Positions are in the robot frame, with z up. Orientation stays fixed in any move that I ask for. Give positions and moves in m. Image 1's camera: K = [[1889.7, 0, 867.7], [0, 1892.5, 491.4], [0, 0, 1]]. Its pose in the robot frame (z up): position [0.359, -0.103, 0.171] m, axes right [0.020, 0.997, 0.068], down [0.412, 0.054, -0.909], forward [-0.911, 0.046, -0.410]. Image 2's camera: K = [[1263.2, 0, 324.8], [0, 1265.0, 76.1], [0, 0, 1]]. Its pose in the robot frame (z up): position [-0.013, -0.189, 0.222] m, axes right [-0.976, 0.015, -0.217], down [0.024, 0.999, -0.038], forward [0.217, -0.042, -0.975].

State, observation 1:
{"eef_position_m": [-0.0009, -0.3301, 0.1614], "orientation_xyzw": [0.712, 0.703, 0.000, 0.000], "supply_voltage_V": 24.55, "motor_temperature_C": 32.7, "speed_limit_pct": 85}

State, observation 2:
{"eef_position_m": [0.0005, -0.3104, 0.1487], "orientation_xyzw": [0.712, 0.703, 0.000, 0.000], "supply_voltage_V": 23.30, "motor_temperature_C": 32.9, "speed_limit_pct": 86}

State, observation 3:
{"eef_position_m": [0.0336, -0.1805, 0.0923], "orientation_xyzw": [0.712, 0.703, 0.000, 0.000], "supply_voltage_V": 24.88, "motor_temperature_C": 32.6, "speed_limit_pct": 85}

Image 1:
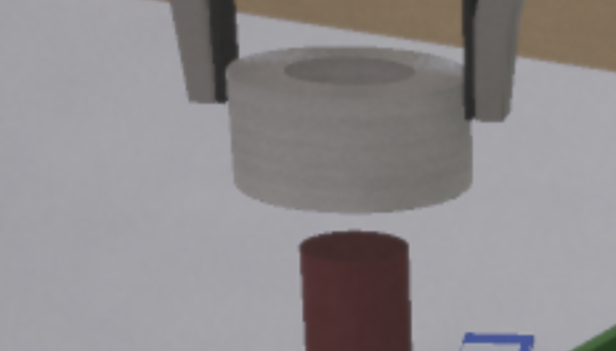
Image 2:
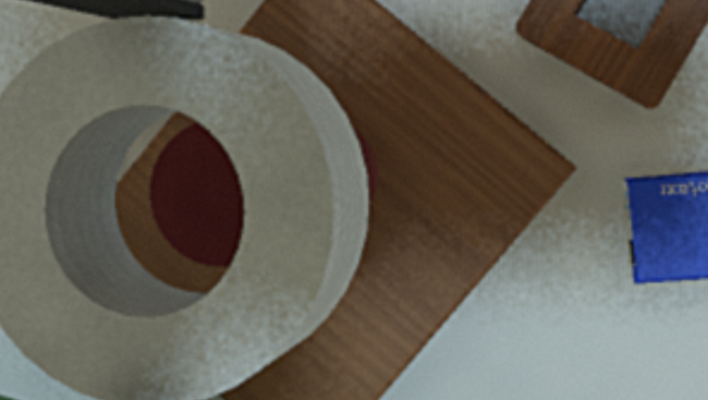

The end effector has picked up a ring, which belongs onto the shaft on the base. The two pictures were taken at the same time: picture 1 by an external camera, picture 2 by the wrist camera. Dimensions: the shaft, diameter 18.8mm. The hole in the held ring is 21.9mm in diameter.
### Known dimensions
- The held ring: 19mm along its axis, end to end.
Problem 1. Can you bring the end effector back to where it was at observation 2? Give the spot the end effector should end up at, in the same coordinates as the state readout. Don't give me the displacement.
[0.0005, -0.3104, 0.1487]
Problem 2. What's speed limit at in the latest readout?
85%
